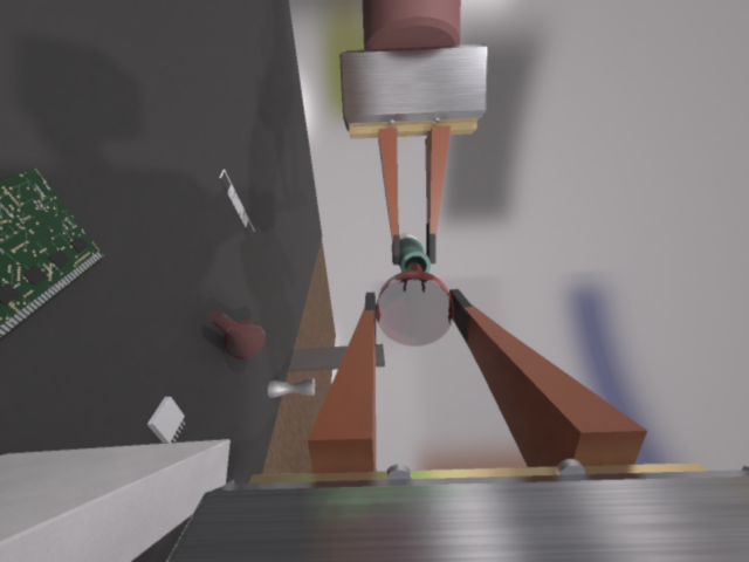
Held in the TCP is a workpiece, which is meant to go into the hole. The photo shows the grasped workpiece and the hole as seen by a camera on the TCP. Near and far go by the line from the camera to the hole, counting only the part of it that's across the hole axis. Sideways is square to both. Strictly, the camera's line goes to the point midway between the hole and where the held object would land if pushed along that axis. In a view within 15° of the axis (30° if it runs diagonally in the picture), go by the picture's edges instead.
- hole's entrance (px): (415, 266)
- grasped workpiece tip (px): (414, 270)
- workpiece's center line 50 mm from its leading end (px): (413, 295)
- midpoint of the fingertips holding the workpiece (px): (412, 302)
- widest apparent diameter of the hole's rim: 23 px
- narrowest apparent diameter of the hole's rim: 21 px
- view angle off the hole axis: 17°
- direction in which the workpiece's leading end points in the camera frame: [0.13, -0.36, 0.92]

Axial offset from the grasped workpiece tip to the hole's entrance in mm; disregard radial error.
Unclear at this size: about 3 to 27 mm. A closer look would help.
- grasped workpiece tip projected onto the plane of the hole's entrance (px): (412, 267)

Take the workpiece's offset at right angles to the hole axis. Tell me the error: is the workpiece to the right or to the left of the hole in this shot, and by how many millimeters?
To the left, 2 millimeters

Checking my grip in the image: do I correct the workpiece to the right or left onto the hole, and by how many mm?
Right, 2 mm

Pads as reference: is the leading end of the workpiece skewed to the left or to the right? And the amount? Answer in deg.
right, 8°
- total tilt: 8°
